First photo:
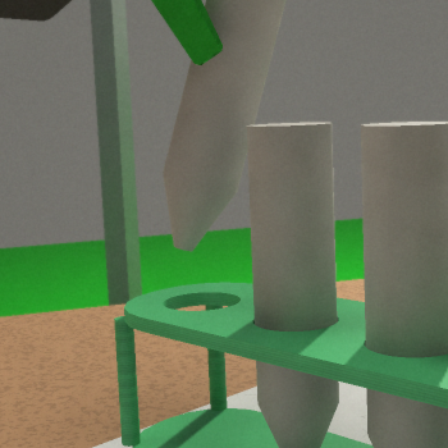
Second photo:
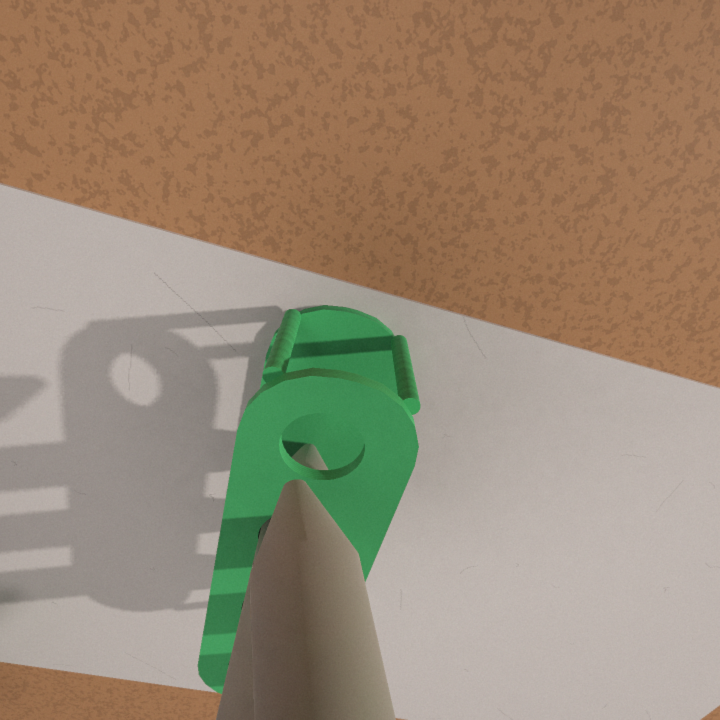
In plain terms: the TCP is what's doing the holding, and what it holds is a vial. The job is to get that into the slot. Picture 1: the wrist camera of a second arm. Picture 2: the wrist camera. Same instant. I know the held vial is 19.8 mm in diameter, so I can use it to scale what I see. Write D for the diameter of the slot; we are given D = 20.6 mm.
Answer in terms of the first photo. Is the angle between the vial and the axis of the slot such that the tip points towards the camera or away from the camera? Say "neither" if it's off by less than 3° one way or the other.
towards

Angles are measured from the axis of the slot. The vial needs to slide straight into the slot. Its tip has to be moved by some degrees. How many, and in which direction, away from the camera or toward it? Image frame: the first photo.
4 degrees, away from the camera.

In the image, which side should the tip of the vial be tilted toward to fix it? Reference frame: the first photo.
Right

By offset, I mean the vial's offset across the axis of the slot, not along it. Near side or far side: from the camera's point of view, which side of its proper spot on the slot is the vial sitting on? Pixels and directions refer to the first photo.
Near side
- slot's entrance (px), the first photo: (201, 301)
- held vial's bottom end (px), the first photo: (183, 248)
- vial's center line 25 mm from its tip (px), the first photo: (206, 155)
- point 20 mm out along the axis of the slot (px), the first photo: (198, 226)
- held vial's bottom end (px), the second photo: (294, 486)
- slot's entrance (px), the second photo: (322, 448)
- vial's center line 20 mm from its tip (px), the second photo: (307, 581)
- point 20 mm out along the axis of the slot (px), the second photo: (315, 512)
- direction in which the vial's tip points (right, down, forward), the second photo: [-0.22, -0.64, 0.73]
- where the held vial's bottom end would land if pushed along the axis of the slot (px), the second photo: (302, 441)
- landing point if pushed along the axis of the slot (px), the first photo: (186, 304)
